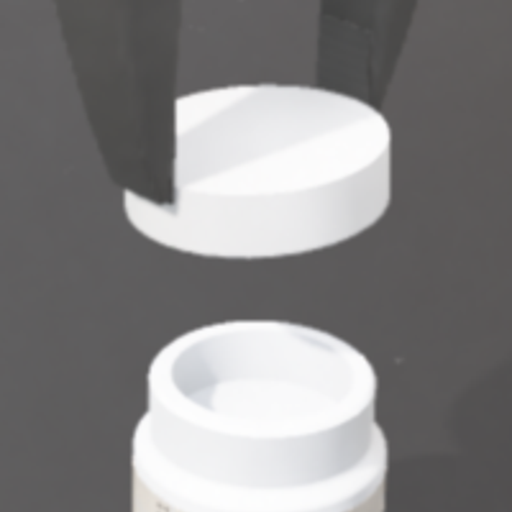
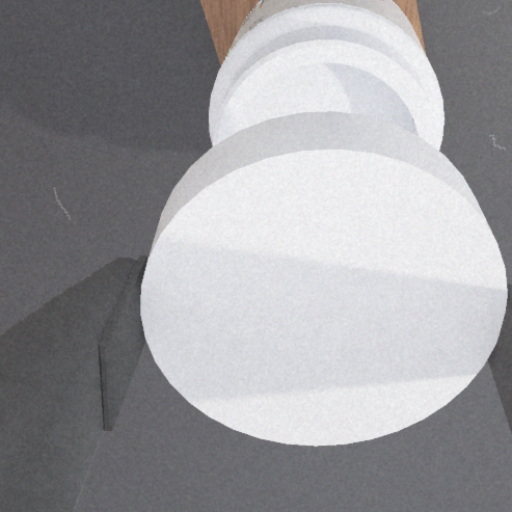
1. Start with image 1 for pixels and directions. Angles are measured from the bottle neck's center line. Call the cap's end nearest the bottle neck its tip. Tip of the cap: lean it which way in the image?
Left
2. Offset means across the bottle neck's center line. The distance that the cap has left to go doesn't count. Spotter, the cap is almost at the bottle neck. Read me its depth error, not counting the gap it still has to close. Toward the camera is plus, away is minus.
-3 mm
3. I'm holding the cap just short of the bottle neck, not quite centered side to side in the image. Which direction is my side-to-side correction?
Rightward.
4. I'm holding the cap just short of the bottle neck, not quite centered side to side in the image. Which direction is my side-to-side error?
Leftward.
